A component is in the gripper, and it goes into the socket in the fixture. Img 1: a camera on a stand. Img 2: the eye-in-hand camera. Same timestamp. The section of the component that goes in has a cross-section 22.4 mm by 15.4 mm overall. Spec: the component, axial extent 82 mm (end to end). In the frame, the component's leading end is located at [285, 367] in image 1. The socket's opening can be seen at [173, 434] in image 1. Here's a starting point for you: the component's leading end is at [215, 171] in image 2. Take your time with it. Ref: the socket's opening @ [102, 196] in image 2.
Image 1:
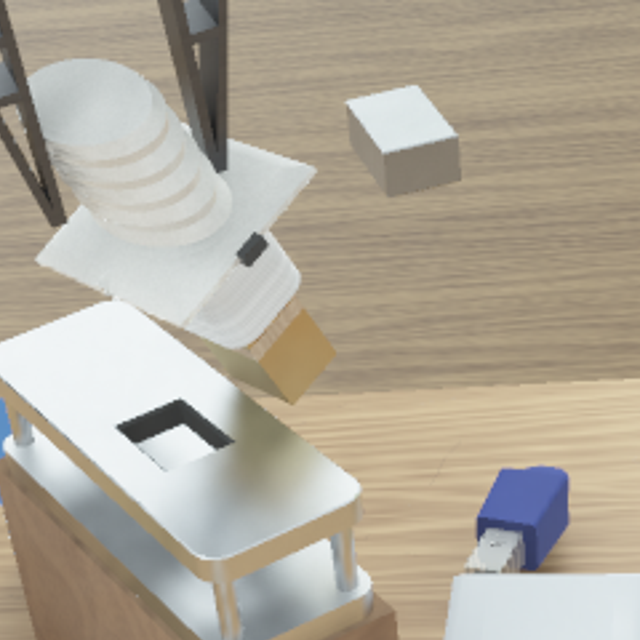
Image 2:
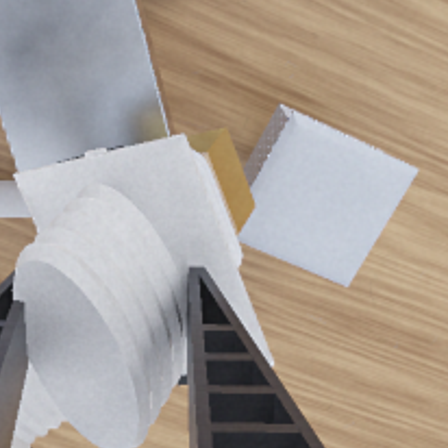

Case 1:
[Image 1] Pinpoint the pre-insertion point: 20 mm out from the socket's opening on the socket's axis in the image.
[159, 353]

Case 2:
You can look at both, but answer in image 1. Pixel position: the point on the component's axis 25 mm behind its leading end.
[228, 293]

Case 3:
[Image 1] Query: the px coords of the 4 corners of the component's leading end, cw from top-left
[277, 330], [335, 355], [293, 405], [236, 379]

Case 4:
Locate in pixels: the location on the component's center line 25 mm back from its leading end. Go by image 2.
[181, 217]

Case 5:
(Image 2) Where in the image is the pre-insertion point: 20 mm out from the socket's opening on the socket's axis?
[103, 229]

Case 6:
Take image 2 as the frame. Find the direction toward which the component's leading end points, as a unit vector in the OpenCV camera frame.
[0.35, -0.42, 0.84]

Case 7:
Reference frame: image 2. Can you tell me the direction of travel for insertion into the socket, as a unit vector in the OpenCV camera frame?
[-0.09, -0.36, 0.93]

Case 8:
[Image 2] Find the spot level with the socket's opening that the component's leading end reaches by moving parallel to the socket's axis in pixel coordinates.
[213, 165]

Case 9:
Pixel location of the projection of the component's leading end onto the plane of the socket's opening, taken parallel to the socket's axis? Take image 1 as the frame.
[287, 383]

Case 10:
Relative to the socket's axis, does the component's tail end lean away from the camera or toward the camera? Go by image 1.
Toward

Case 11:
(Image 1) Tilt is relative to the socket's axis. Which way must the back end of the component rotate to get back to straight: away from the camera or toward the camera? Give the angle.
Away from the camera, 11°

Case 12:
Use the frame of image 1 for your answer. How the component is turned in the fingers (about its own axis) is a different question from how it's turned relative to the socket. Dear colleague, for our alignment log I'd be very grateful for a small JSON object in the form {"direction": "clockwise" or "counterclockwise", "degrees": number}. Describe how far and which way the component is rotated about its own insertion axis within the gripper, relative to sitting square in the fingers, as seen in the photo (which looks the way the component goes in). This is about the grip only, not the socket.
{"direction": "counterclockwise", "degrees": 24}

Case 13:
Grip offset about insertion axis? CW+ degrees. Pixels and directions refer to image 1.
-24°

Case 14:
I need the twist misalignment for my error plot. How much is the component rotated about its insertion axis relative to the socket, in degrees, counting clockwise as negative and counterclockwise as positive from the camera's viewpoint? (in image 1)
8°

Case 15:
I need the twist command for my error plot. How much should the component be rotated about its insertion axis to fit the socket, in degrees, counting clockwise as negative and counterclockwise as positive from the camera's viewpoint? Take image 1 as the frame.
-8°

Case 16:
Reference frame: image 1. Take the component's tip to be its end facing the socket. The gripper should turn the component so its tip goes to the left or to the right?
So the tip goes to the left.

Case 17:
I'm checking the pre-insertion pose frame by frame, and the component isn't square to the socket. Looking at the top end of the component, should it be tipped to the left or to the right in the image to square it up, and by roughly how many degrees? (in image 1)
To the right, about 24°

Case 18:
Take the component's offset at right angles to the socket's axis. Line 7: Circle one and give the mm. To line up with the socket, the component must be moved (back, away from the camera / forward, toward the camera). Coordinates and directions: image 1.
Forward, toward the camera, 13.5 mm

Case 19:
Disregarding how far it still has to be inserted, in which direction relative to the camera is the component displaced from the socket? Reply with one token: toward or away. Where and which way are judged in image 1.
away

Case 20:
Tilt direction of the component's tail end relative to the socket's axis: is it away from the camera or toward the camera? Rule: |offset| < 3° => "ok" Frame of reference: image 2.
ok

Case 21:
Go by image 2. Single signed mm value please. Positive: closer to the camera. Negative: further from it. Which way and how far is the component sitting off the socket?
2.9

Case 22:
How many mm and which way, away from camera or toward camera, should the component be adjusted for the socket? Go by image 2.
2.9 mm away from the camera.
